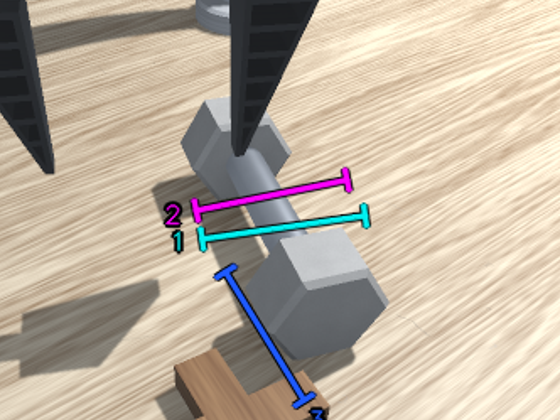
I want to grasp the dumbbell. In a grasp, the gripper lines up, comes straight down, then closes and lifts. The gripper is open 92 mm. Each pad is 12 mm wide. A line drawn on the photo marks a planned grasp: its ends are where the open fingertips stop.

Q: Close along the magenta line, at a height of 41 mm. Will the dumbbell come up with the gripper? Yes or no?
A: No
